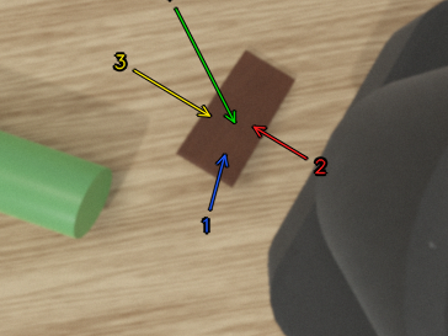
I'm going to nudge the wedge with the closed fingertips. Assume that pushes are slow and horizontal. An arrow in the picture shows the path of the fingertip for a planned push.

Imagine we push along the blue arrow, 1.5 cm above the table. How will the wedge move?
It slides along with almost no turn.
